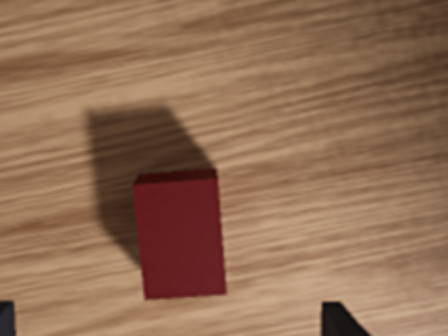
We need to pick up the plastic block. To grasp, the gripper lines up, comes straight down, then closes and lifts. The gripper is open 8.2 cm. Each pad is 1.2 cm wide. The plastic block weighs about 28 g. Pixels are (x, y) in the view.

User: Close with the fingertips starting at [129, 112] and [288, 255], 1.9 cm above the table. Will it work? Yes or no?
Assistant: No
